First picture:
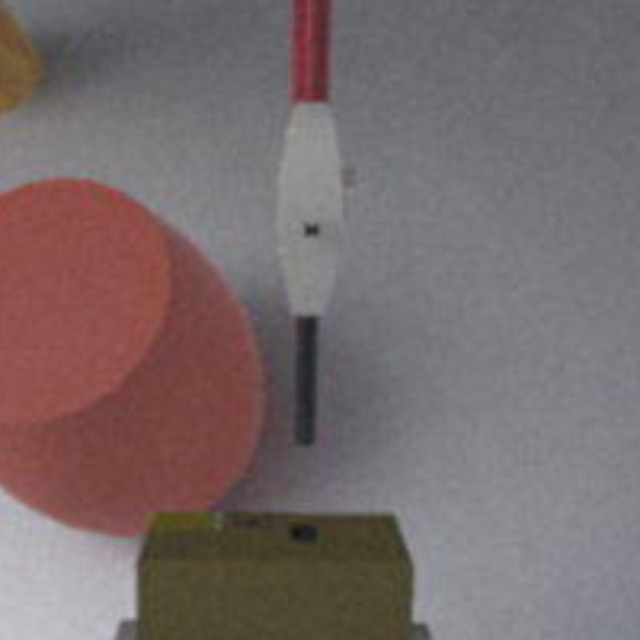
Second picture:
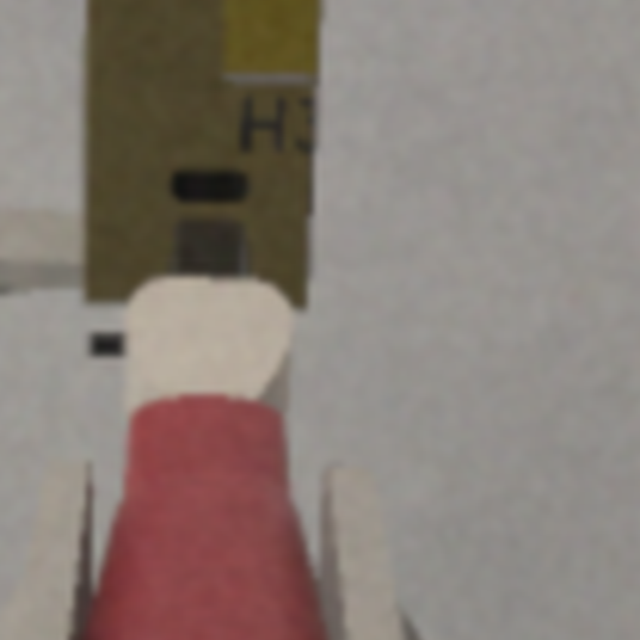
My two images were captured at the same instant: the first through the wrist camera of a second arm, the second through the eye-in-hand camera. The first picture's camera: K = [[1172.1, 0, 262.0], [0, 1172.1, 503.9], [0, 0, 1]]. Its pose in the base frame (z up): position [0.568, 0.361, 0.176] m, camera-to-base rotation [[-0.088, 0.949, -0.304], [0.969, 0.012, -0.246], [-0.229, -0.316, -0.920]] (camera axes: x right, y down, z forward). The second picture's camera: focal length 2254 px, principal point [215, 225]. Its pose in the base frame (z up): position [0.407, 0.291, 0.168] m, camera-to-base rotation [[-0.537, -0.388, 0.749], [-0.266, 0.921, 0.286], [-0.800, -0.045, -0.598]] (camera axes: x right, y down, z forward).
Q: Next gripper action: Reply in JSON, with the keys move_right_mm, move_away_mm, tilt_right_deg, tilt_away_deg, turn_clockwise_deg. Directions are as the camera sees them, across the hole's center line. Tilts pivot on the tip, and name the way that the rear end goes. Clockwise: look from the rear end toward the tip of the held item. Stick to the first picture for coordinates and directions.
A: {"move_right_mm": 0.0, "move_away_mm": 0.0, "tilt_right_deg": 0, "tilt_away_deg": 0, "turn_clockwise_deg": 0}
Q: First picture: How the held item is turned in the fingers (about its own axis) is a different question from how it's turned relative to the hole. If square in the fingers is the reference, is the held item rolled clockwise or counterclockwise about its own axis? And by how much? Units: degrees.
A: 0.0 degrees
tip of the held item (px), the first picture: [304, 440]
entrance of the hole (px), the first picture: [303, 532]
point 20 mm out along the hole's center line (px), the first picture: [306, 330]
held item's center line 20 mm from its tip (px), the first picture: [308, 229]
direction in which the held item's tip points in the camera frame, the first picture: [-0.01, 0.97, 0.26]
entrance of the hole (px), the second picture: [210, 186]
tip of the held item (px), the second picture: [209, 230]
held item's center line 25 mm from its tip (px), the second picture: [208, 378]
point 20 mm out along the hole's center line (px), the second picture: [209, 288]
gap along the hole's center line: 9.3 mm
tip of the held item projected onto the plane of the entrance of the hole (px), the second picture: [210, 186]
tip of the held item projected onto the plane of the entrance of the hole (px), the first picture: [303, 532]
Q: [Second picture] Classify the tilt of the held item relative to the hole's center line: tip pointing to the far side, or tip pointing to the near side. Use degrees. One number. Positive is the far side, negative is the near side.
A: 0.0
